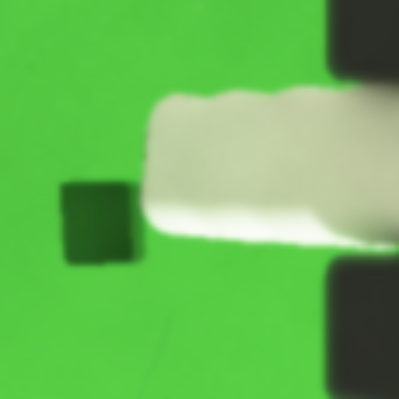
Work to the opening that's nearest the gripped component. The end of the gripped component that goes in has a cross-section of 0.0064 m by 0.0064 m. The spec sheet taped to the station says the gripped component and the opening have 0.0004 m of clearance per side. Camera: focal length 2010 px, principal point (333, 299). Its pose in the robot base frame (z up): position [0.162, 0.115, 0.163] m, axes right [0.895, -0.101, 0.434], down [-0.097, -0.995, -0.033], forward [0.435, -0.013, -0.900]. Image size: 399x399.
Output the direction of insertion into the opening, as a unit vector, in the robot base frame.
[0.00, 0.00, -1.00]
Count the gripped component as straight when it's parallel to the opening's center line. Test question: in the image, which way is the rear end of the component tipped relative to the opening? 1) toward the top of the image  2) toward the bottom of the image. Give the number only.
2
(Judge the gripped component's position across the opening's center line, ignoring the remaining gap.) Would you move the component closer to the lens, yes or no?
Yes
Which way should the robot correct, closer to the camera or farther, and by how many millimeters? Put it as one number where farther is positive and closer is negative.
-1.0 mm
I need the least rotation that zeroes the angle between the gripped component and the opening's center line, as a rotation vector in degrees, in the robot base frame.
[-6, -5, 0]
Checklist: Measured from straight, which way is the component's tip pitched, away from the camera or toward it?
The tip is pitched 5° toward the camera.
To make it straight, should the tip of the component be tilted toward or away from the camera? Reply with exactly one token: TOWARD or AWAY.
AWAY
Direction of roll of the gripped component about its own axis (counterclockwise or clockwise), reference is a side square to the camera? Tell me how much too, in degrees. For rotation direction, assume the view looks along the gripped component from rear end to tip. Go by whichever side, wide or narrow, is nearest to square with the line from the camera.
6° clockwise
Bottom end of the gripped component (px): (180, 168)
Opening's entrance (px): (103, 221)
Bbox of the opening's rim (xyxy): [58, 176, 146, 266]
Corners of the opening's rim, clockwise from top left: (58, 178), (141, 176), (146, 263), (63, 266)
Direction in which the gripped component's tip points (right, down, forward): [-0.52, -0.06, 0.85]
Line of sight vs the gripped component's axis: 27°
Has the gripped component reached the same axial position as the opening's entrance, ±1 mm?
No
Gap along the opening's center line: 16.4 mm
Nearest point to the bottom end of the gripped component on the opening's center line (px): (176, 206)
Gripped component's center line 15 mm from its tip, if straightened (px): (262, 147)
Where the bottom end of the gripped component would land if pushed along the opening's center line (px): (106, 186)
